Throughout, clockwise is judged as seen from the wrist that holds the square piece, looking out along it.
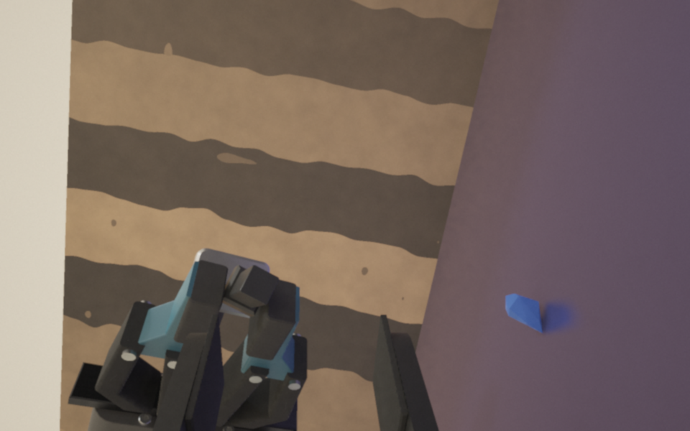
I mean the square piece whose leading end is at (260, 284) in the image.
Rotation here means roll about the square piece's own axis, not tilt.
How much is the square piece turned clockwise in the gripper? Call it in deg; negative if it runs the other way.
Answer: -13
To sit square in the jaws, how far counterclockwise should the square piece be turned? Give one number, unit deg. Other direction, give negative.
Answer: -13
